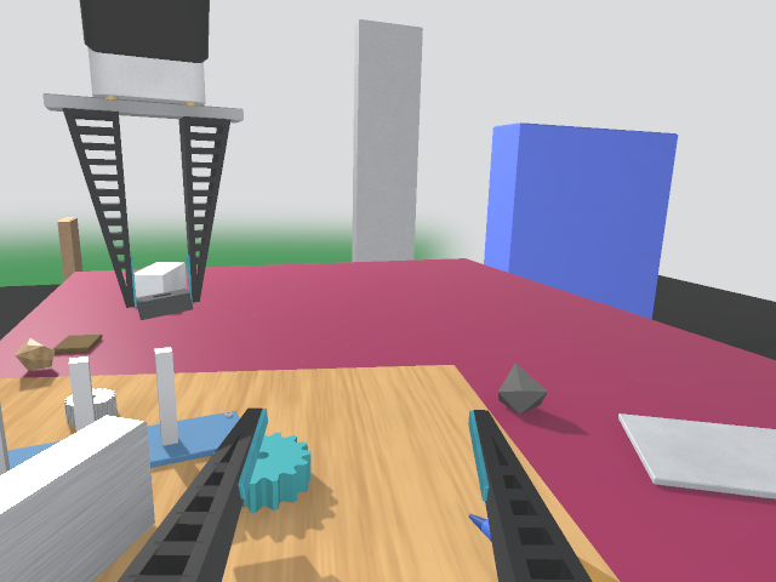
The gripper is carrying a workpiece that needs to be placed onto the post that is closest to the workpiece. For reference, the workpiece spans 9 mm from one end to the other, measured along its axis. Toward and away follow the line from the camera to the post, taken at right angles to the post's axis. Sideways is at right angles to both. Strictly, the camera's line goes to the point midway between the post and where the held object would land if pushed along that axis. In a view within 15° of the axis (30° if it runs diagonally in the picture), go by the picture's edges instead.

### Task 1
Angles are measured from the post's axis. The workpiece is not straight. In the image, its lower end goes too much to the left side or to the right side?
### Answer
right

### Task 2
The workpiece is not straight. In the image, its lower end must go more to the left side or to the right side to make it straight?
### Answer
left

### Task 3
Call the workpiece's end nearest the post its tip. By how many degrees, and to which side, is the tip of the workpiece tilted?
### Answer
7.7° to the right

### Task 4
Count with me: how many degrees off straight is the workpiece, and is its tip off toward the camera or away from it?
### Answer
6.7 degrees, toward the camera.

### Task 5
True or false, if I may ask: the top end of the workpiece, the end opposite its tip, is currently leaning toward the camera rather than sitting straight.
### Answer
False

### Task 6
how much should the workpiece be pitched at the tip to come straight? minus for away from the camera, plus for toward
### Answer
-6.7°

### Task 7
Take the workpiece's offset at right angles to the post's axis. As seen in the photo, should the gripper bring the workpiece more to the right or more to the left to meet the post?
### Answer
It should bring it more to the left.

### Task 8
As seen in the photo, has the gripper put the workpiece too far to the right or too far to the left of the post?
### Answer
It has put it too far to the right.

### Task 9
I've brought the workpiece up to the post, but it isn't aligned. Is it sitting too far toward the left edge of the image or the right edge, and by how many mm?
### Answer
The right edge, 3 mm
